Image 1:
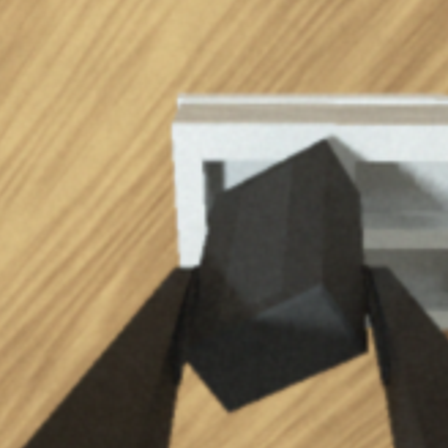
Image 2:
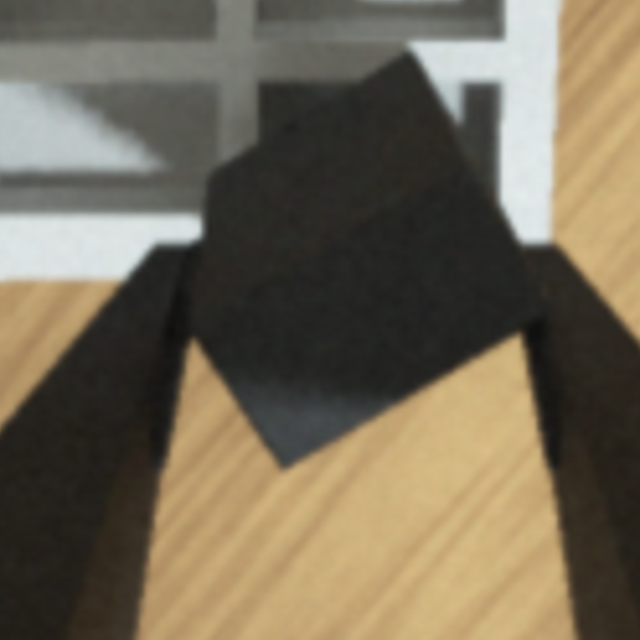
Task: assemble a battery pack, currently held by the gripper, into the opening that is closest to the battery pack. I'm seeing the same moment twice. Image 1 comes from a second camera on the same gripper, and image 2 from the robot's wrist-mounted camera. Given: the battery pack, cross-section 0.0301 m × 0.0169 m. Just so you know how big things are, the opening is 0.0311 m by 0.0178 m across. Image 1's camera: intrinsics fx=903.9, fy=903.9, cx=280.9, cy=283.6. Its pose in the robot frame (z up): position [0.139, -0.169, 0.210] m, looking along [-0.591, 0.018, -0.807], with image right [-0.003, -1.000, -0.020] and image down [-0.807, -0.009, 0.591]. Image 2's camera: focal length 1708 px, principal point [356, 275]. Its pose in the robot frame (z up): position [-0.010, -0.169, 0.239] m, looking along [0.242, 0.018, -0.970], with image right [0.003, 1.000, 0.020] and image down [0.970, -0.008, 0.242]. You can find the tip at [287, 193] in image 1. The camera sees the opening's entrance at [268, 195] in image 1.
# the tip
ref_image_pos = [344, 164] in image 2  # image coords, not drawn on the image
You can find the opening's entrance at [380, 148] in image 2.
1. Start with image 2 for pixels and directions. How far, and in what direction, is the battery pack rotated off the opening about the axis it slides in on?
31 degrees counterclockwise
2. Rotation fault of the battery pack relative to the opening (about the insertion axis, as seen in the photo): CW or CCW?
CCW
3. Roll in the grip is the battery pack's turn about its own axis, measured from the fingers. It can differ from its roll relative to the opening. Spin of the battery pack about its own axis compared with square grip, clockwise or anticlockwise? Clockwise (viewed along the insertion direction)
Anticlockwise
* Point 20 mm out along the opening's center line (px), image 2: [385, 200]
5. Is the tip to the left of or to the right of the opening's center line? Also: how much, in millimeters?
Left, 4.7 mm
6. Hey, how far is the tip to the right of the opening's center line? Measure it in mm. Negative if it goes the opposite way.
-4.7
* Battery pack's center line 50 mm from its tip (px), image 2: [365, 282]
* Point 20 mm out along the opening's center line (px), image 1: [265, 230]
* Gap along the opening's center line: 2.2 mm
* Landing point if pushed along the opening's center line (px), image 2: [344, 159]
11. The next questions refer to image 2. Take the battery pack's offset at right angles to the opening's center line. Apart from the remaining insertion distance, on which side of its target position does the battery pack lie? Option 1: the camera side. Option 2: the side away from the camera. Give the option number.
2
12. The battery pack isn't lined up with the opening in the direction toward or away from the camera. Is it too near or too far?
Too far
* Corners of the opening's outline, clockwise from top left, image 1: [202, 159], [334, 160], [332, 229], [205, 228]
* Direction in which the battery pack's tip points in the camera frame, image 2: [-0.05, -0.29, 0.95]
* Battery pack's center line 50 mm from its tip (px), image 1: [276, 314]
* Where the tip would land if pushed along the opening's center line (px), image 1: [287, 189]
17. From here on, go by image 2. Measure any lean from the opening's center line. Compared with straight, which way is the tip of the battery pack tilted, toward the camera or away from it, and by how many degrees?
Away from the camera, 5°
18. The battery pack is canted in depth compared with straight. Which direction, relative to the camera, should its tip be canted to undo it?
Toward the camera
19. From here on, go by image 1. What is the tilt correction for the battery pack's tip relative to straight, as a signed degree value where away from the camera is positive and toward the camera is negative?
+5°
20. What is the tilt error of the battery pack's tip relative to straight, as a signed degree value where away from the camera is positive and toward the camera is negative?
-5°
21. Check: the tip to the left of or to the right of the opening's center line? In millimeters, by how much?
Right, 4.6 mm
